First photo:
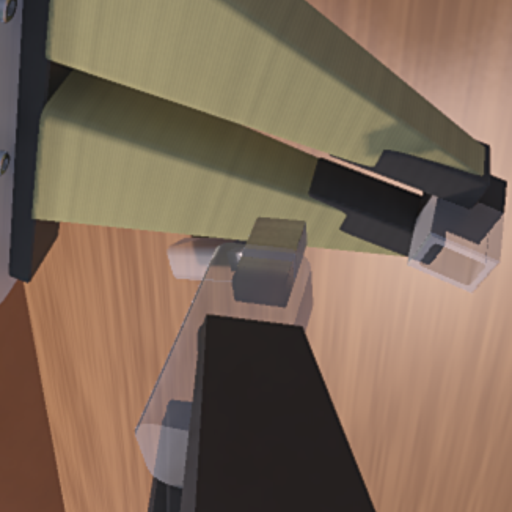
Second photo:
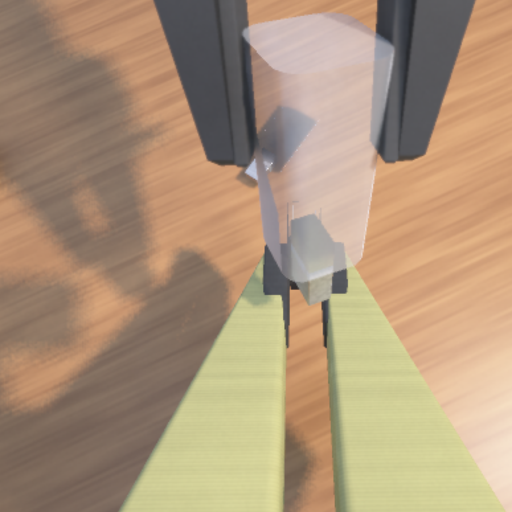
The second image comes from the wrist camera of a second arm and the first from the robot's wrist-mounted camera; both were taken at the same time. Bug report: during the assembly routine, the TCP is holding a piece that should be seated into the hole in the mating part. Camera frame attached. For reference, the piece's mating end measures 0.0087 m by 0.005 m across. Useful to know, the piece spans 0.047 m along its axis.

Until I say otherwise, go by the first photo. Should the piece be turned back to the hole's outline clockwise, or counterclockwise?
clockwise
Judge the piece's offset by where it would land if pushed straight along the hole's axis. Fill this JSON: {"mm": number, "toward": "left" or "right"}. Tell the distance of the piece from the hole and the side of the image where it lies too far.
{"mm": 29.3, "toward": "left"}
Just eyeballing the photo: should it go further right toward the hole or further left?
It should go further right.
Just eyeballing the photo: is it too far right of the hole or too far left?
It's too far left.
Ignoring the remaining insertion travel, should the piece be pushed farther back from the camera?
Yes.
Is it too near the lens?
Yes
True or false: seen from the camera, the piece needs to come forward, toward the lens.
False
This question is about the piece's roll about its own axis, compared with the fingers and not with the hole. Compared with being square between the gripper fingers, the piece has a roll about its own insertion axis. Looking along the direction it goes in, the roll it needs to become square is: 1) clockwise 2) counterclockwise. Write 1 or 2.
1
